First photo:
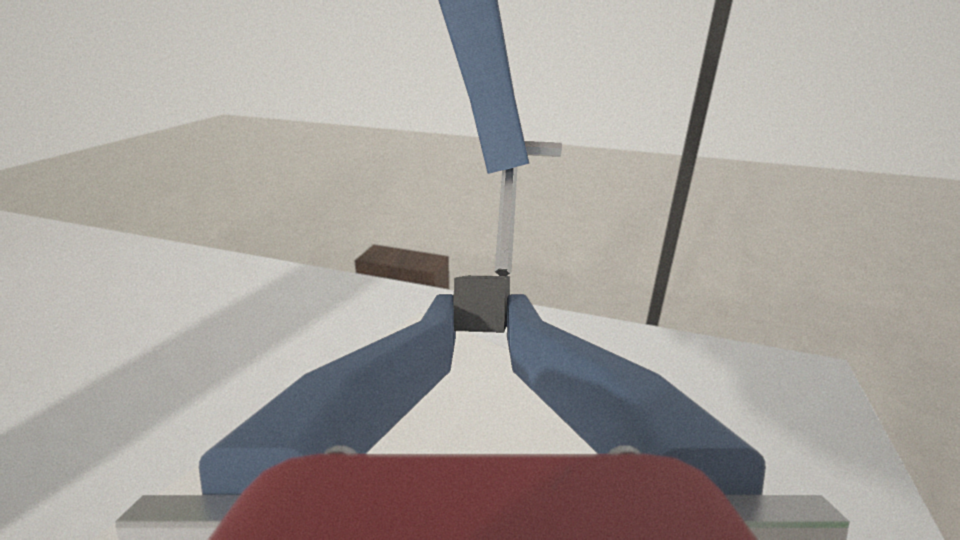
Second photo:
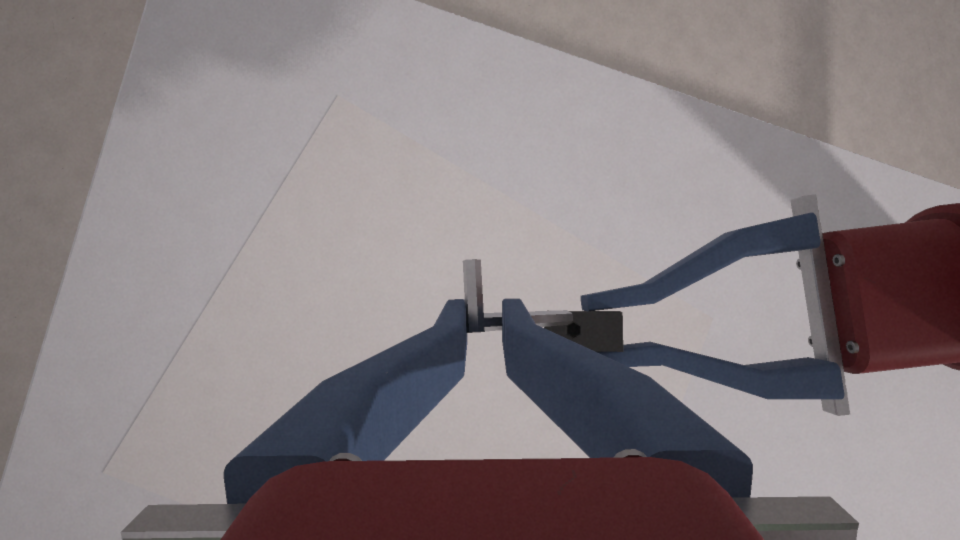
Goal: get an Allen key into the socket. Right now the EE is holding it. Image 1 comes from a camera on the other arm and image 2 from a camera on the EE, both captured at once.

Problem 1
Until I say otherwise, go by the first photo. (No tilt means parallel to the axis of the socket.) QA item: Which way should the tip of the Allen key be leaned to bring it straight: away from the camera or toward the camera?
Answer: The tip should be leaned 28.4° away from the camera.

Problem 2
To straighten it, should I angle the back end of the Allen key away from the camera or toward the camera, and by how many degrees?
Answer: Toward the camera, 28.4 degrees

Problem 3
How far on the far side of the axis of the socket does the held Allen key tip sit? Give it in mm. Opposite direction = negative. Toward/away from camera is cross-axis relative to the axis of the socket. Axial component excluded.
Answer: +1.7

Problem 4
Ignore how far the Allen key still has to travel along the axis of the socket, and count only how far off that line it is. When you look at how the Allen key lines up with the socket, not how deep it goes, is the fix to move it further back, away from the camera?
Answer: No

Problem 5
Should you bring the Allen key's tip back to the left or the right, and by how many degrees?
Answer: The right, 2.7°

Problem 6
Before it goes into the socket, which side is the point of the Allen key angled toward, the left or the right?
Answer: It's angled toward the left.

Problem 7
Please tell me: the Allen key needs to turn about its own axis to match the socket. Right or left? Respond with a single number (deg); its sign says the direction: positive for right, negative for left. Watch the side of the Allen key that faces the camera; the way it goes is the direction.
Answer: -4.0

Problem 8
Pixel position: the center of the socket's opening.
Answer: (487, 276)

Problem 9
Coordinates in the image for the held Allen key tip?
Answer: (502, 273)

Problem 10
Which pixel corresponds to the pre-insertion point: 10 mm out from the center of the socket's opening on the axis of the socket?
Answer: (487, 246)

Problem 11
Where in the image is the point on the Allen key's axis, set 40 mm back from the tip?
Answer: (509, 178)

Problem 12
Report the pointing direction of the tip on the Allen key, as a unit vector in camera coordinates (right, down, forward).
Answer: [-0.08, 0.88, -0.46]

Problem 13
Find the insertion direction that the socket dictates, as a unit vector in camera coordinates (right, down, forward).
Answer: [-0.02, 1.00, 0.01]

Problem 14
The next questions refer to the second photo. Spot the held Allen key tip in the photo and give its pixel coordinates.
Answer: (567, 317)

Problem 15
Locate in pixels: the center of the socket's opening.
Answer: (573, 330)

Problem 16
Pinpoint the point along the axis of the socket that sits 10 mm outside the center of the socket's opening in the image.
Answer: (573, 332)

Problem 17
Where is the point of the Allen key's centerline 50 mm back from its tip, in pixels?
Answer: (485, 322)

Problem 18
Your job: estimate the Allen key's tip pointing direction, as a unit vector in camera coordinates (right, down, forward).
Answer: [0.65, 0.04, 0.76]

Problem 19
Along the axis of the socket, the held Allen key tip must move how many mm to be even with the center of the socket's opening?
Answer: 1.2 mm

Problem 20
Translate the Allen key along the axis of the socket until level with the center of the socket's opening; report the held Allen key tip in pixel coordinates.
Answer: (567, 317)

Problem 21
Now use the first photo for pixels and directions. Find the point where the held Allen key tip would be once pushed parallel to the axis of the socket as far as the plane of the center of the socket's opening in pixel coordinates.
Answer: (502, 276)
